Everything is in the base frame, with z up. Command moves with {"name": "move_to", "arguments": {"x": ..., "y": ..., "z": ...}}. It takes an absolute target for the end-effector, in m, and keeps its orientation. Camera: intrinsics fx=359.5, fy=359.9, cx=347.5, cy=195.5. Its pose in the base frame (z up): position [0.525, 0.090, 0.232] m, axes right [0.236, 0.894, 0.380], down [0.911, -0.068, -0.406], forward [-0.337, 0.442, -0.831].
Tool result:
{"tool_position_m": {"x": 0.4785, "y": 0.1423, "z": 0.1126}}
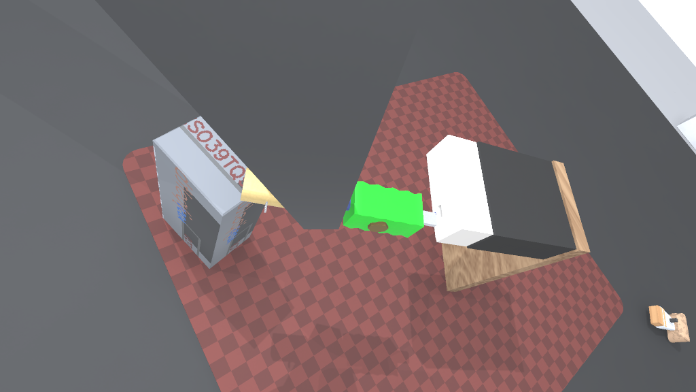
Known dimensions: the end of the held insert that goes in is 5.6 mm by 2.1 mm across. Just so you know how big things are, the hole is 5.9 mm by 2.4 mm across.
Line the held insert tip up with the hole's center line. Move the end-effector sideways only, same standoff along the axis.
{"name": "move_to", "arguments": {"x": 0.4705, "y": 0.1445, "z": 0.1055}}
